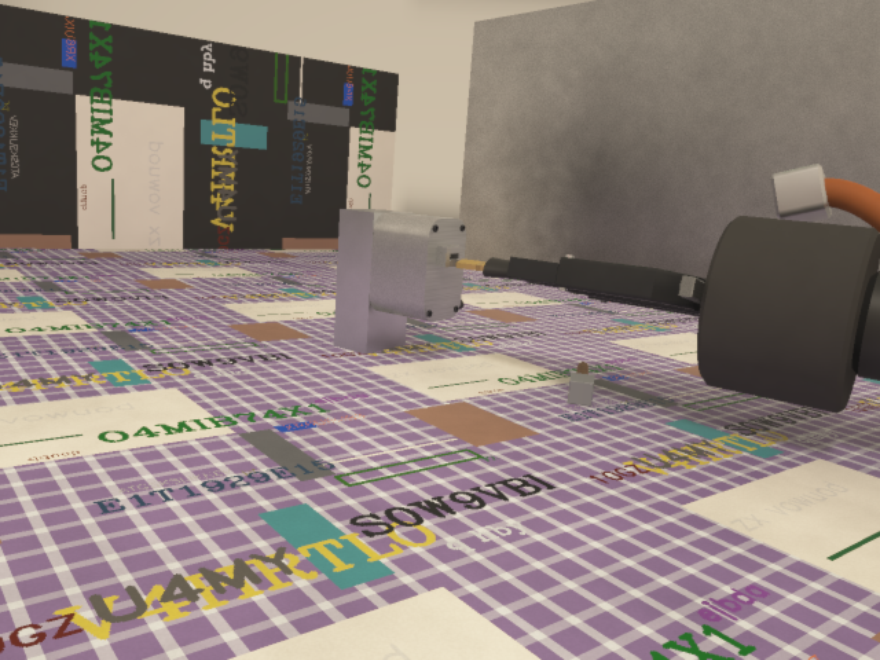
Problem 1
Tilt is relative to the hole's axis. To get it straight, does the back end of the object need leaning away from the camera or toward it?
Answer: Toward the camera
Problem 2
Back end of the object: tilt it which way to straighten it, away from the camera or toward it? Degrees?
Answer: Toward the camera, 10°
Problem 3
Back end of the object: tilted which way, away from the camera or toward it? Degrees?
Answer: Away from the camera, 10°
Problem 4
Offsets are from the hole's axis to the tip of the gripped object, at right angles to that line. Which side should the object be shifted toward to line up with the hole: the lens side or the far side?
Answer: the lens side
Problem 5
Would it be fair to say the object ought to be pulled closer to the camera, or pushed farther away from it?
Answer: pulled
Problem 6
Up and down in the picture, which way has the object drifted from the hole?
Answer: Down
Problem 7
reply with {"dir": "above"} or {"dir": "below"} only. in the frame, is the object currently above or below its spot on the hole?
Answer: {"dir": "below"}
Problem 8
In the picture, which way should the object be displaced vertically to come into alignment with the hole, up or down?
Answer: Up
